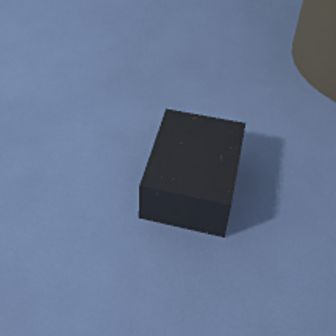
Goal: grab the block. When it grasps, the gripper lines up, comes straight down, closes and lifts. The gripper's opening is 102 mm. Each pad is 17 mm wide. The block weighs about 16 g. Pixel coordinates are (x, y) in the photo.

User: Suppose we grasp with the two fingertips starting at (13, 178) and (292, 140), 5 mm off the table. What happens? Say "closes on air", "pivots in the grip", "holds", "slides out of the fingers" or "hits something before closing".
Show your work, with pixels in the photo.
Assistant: Way in: clear.
The fingers overlap it by 11 mm from their tips.
Width at the pads: 30 mm
Once gripped, the pads press on it about 5° from head-on.
Weight: about 16 g
Center of mass: (193, 169), 11 mm horizontally from the middle of where it's gripped
The pads can hold that.
Answer: holds
